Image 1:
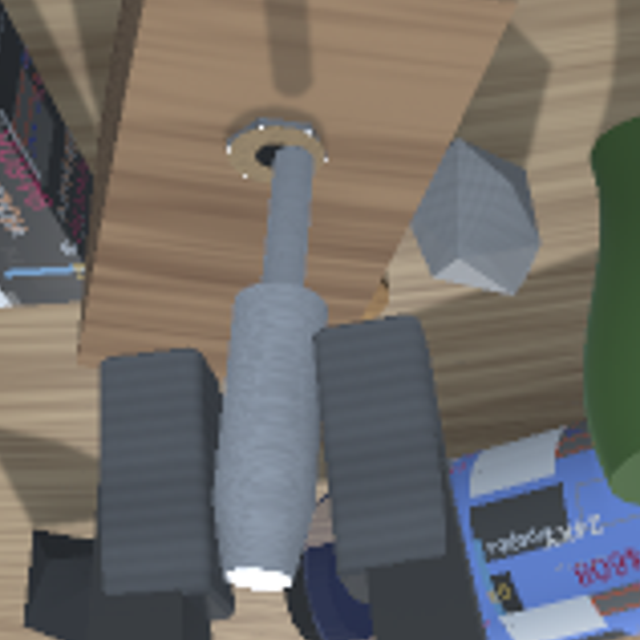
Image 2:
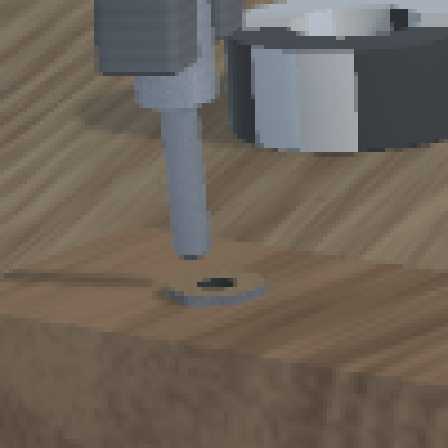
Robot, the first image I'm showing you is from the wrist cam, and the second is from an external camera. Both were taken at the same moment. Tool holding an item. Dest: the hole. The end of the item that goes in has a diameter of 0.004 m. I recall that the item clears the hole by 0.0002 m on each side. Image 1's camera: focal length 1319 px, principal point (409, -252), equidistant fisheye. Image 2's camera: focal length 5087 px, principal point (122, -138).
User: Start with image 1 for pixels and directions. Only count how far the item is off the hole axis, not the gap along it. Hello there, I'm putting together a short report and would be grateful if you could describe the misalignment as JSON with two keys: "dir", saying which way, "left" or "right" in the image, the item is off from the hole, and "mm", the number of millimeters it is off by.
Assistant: {"dir": "right", "mm": 1.9}
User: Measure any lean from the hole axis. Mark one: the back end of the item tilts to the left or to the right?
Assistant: left
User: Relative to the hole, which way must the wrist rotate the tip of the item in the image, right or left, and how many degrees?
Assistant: Left, 5.1 degrees
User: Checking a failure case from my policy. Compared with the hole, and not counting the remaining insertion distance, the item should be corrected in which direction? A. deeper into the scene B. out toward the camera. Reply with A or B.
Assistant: A
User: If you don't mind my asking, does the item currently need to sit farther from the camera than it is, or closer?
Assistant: farther
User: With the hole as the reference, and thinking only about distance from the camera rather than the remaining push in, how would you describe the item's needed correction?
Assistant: Further from the camera
